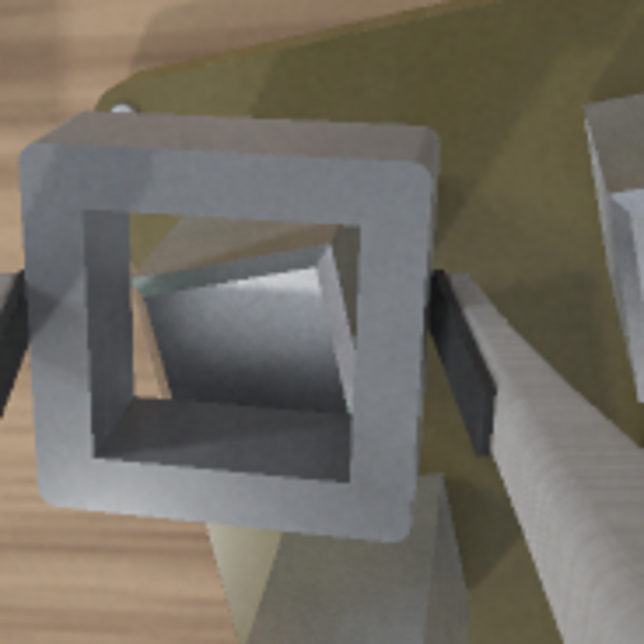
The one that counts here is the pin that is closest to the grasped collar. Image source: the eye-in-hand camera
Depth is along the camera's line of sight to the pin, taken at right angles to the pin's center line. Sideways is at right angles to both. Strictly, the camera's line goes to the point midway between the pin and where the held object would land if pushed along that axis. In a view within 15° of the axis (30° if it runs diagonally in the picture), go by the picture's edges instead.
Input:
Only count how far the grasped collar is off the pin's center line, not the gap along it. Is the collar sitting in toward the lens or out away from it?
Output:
in
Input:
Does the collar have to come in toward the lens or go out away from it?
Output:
out
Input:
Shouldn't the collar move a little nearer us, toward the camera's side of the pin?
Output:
No
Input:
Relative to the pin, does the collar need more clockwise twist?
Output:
No.
